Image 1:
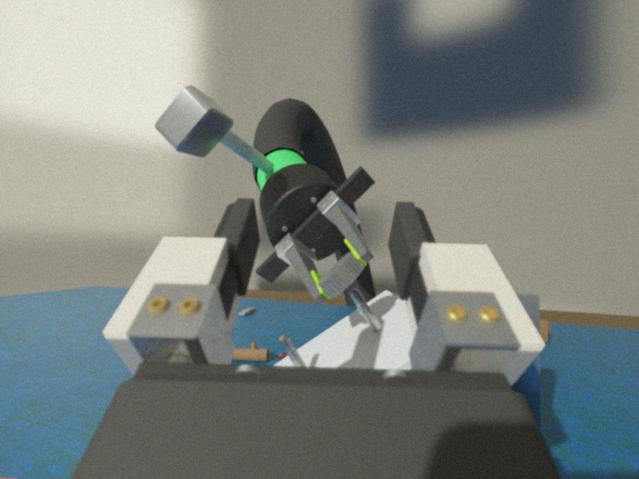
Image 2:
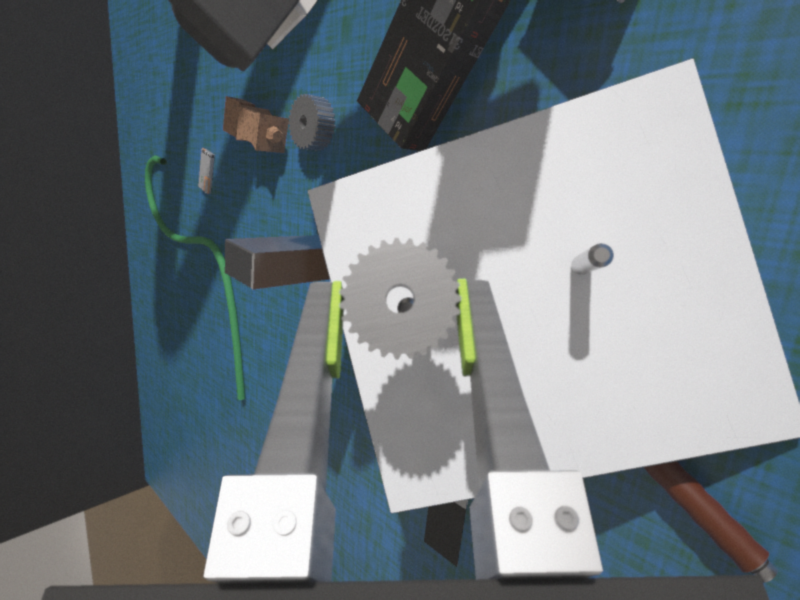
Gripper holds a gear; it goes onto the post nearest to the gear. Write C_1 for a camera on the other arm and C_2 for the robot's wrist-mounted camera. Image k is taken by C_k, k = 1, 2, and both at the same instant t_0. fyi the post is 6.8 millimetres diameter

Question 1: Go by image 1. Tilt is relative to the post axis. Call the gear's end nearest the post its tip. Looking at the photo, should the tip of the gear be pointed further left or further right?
It should be pointed further left.
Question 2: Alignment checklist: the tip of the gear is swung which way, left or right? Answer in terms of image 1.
right
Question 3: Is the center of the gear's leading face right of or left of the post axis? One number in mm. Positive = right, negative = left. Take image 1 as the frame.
0.3
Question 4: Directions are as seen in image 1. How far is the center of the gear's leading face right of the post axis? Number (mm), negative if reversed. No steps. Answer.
0.3
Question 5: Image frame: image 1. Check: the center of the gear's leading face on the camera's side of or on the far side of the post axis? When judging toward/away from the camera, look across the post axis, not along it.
Camera's side
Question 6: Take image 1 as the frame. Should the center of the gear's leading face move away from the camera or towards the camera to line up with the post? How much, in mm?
Away, 2.4 mm
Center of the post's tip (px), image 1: (352, 289)
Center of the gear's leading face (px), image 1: (347, 281)
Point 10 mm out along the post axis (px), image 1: (344, 277)
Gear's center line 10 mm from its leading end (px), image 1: (337, 270)
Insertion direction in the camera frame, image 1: [0.54, 0.84, 0.03]
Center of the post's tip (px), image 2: (407, 308)
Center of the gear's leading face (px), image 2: (400, 300)
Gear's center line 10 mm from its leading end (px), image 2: (400, 298)
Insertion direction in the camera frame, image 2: [0.20, 0.00, 0.98]
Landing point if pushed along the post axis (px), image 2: (404, 300)
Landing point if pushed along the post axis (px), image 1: (353, 289)
